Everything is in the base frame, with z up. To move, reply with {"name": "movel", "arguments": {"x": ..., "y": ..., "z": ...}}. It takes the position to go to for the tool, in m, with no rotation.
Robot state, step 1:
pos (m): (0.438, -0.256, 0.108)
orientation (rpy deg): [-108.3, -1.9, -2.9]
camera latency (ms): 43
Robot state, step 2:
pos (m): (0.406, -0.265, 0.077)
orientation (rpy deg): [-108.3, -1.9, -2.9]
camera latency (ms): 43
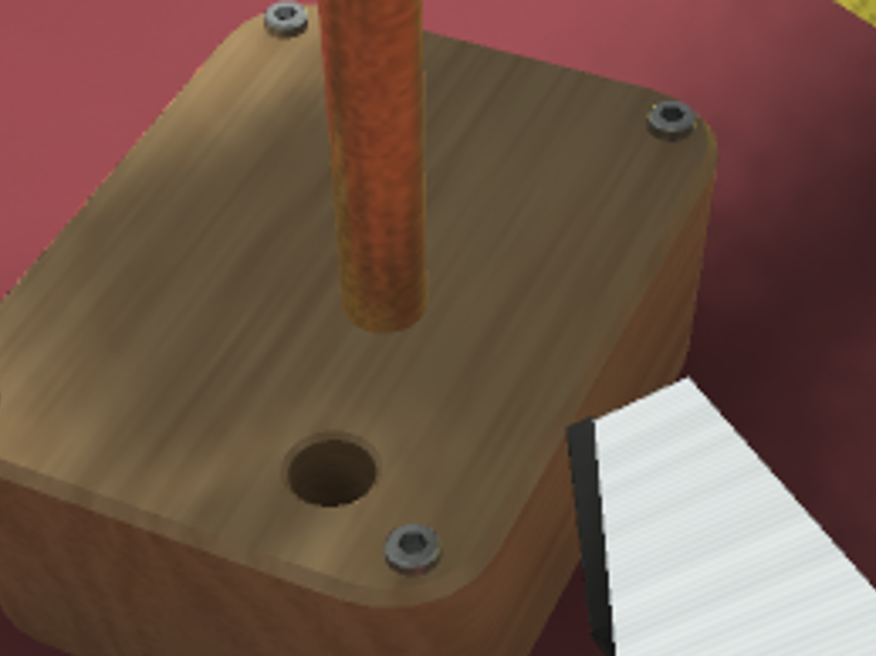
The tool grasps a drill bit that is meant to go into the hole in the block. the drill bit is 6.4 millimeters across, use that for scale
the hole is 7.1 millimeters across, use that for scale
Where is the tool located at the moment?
(0.406, -0.265, 0.077)
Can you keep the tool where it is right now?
{"name": "movel", "arguments": {"x": 0.406, "y": -0.265, "z": 0.077}}
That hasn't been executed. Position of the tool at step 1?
(0.438, -0.256, 0.108)
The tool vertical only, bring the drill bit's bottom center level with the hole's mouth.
{"name": "movel", "arguments": {"x": 0.406, "y": -0.265, "z": 0.065}}
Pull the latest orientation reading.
[-108.3, -1.9, -2.9]
